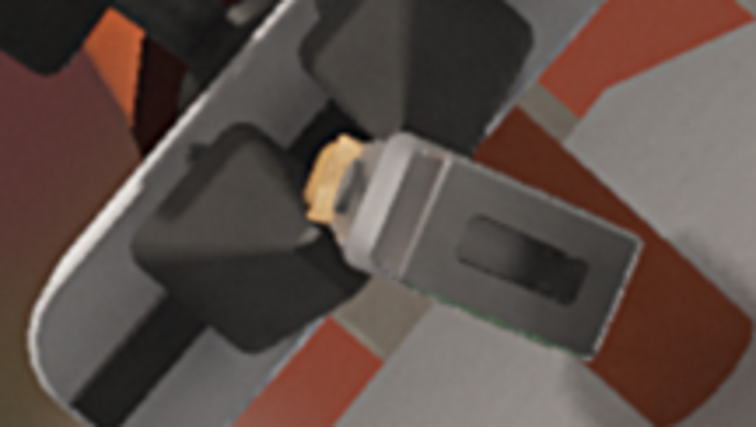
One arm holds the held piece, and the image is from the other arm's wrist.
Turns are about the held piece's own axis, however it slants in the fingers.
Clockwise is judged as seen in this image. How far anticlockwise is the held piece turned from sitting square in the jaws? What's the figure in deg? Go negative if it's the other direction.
18
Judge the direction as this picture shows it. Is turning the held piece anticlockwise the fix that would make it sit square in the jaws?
No
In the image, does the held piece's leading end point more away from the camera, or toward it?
Toward
